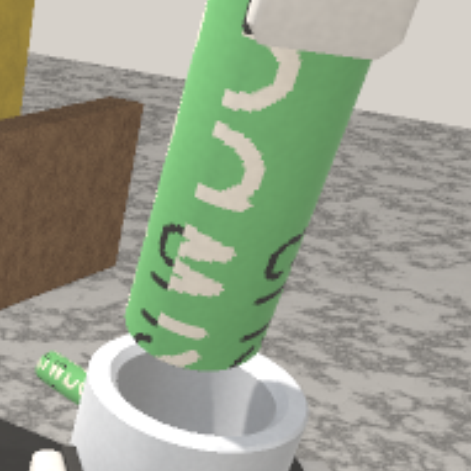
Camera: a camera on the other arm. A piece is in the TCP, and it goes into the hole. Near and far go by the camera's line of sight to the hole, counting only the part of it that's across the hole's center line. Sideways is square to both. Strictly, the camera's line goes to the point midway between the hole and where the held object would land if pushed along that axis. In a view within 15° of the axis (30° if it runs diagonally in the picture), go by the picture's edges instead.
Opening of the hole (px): [197, 384]
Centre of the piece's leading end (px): [192, 327]
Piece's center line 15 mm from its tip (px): [230, 210]
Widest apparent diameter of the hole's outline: 164 px
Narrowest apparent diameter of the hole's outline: 81 px
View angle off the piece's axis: 51 degrees
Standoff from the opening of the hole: 6.9 mm
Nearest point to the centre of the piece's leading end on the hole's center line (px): [214, 331]
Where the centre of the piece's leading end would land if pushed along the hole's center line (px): [176, 380]

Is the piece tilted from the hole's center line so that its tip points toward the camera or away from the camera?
Away

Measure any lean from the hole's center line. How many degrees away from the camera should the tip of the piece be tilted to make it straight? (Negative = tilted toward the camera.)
-11°
